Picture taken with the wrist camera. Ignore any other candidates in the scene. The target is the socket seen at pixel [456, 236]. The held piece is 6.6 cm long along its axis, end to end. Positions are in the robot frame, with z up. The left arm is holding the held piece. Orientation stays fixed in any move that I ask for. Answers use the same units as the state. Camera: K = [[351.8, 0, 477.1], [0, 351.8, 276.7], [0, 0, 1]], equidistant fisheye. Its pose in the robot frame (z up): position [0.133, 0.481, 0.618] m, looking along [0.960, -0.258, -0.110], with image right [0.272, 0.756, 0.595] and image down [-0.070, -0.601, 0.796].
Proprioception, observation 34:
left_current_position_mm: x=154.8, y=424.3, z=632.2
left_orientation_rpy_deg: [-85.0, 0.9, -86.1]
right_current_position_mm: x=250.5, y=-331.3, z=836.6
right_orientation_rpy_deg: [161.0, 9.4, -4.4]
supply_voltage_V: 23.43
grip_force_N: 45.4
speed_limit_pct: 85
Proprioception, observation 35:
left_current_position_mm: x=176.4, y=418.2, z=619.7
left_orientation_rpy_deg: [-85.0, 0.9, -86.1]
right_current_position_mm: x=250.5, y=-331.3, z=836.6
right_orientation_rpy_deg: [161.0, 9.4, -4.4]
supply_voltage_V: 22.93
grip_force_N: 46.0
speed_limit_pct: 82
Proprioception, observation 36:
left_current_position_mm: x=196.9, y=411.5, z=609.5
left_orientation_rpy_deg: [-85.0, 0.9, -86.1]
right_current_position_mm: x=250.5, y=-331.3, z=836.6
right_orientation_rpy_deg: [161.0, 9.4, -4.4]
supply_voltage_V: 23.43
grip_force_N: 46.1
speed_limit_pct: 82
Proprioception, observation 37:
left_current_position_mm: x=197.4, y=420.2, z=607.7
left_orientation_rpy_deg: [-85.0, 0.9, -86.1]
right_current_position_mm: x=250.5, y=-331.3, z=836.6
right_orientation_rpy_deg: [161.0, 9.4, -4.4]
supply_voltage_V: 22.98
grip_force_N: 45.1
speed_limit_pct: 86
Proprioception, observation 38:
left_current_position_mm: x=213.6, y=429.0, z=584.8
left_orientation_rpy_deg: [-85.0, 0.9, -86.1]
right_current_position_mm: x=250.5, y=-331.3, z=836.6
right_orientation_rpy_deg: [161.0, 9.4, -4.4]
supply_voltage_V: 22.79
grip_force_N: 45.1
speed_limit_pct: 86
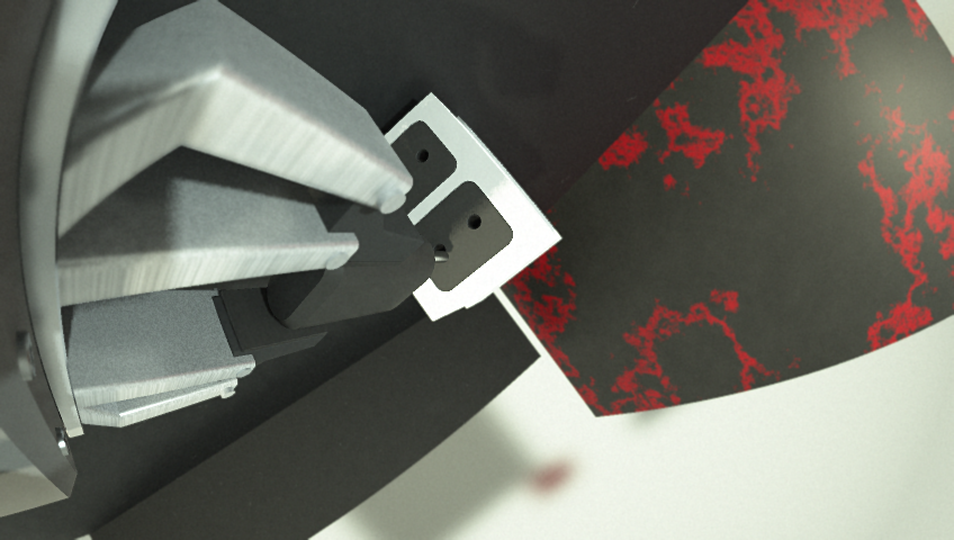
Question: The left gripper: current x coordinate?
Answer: 213.6
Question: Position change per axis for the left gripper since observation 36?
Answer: x=16.7, y=17.5, z=-24.7
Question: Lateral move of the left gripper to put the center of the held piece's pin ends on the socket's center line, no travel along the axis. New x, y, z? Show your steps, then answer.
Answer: Now at x=213.6, y=429.0, z=584.8
Move by x=0.0, y=16.1, z=-5.0
x: 213.6 + 0.0 = 213.6
y: 429.0 + 16.1 = 445.1
z: 584.8 - 5.0 = 579.8
=> x=213.6, y=445.1, z=579.8
